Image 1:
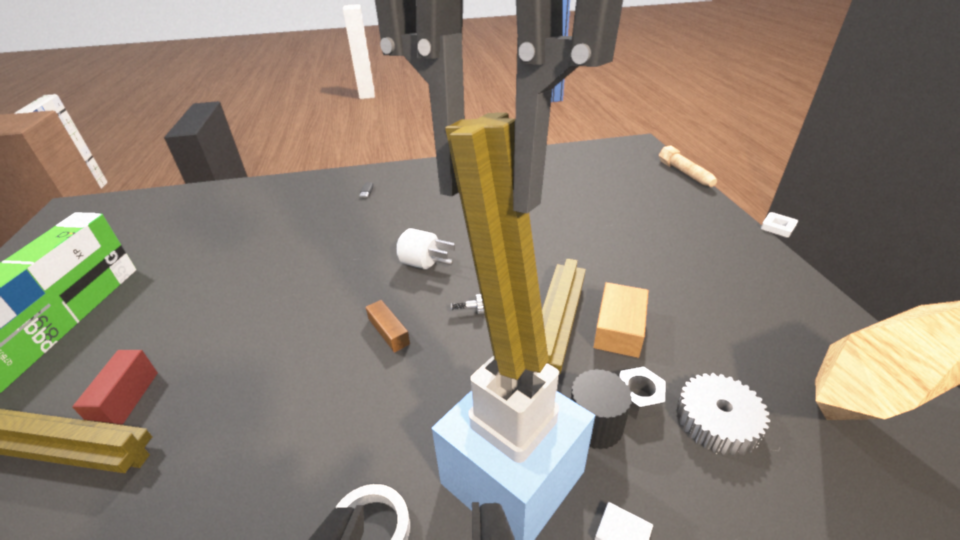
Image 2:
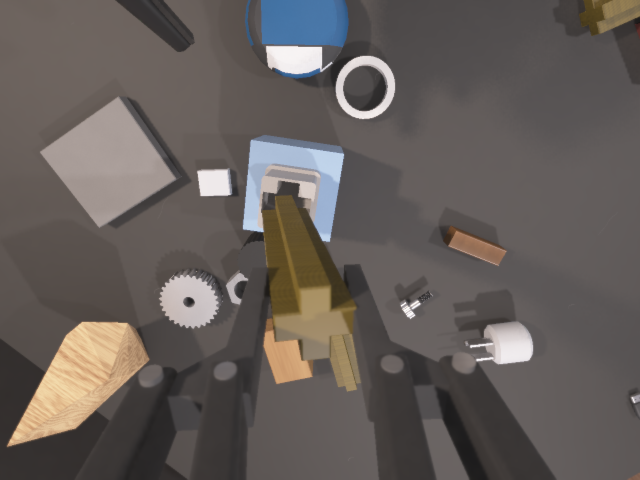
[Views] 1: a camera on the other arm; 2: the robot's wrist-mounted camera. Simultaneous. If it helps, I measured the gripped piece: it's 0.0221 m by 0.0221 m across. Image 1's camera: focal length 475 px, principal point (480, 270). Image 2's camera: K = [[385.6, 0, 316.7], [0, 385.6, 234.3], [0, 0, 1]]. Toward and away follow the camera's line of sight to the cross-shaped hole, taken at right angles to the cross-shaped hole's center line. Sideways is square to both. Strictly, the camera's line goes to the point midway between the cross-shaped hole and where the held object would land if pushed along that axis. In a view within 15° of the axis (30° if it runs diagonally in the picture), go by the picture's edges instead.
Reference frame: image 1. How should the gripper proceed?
Swing the gripped piece's back end 9° right and 7° toward the camera, pivoting on its tip. Roll it 9° clockwise, as seen from its back end. Move the gripped piece 2.6 mm left and 3.6 mm toward the camera. Then guide it straight in.
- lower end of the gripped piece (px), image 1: (521, 361)
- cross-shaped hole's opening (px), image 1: (514, 375)
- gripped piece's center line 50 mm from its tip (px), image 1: (503, 260)
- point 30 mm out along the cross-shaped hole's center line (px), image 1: (515, 324)
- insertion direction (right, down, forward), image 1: [0.03, 0.79, 0.62]
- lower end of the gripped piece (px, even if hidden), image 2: (284, 216)
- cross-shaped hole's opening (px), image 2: (286, 205)
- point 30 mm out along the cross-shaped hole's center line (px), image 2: (279, 221)
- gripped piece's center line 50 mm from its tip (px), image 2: (294, 253)
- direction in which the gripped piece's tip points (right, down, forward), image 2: [-0.16, -0.33, 0.93]
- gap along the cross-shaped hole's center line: 4.8 mm
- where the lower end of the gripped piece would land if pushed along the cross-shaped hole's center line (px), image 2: (285, 214)
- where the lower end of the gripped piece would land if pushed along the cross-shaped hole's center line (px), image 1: (520, 368)
